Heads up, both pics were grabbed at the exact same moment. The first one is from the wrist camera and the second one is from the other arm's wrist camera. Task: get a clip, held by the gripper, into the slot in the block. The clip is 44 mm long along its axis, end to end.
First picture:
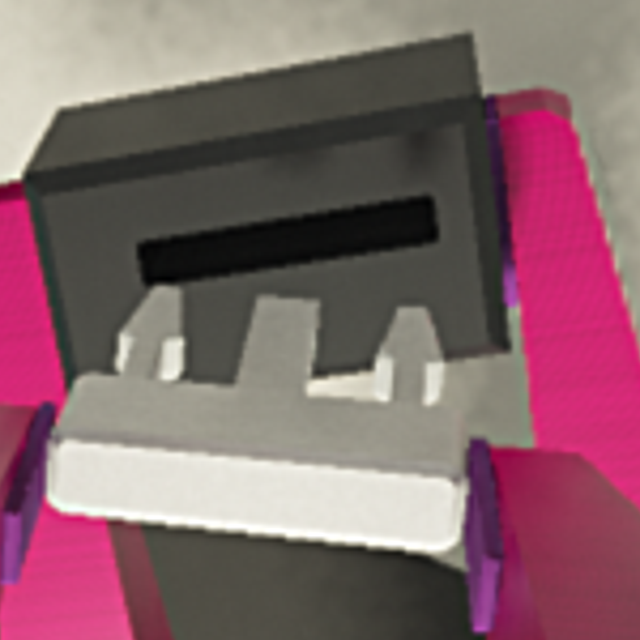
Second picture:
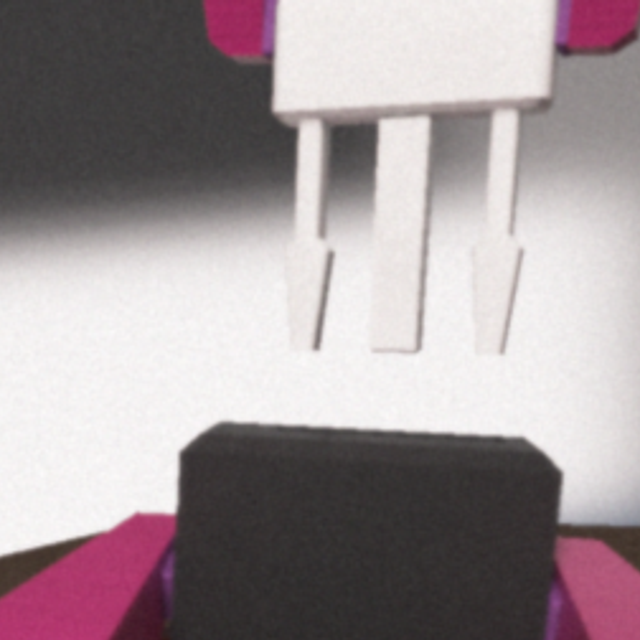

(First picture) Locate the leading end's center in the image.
(286, 319)
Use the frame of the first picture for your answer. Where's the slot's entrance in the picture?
(285, 242)
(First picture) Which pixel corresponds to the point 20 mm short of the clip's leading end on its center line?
(271, 390)
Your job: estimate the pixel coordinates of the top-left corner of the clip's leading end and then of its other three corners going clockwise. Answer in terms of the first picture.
(152, 285), (429, 308), (423, 354), (149, 330)
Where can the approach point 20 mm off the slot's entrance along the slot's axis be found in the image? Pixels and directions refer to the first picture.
(275, 304)
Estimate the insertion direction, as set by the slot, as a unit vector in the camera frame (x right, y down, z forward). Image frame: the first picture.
[0.22, -0.44, 0.87]
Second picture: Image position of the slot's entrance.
(388, 434)
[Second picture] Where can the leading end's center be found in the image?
(395, 353)
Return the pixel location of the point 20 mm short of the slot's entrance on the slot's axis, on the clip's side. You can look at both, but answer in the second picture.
(400, 282)
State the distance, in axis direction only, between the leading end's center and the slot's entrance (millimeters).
10.9
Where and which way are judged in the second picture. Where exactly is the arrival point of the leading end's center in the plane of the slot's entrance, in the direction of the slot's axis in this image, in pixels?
(388, 437)
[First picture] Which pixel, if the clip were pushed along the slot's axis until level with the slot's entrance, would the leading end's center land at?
(291, 285)
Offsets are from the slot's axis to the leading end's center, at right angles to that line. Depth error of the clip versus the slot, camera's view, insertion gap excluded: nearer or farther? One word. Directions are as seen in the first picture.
farther
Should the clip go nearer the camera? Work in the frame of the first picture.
Yes
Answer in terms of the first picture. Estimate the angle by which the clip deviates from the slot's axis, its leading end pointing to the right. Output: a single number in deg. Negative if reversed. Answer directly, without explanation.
1
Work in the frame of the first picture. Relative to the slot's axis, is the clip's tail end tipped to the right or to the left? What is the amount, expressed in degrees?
1° left
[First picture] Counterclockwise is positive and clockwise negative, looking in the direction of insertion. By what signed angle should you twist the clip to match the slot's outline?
+14°
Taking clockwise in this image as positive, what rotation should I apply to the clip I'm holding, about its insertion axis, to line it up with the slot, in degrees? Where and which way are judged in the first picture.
-14°
